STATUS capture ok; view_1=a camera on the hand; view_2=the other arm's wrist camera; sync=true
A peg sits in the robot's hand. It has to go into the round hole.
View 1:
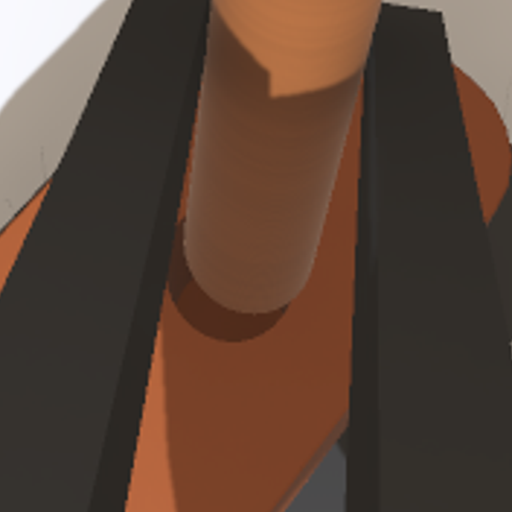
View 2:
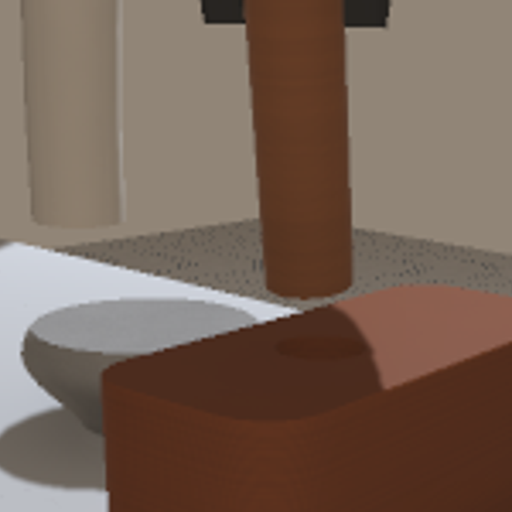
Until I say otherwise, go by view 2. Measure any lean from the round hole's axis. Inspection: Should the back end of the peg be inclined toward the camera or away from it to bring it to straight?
The back end should be inclined 10° away from the camera.
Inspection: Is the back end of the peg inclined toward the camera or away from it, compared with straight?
The back end is inclined 10° toward the camera.
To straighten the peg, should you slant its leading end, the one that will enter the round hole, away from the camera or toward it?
toward
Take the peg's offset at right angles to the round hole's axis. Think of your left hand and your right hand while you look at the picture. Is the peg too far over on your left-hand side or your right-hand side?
It's too far over on the left-hand side.
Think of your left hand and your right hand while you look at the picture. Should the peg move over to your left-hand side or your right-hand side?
It should move over to the right-hand side.
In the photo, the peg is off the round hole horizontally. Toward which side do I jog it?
The right side
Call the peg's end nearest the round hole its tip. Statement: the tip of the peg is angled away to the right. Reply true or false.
true
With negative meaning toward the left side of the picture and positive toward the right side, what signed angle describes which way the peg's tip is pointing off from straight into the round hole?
+3°
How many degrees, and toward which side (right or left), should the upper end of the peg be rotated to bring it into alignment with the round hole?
3° to the right
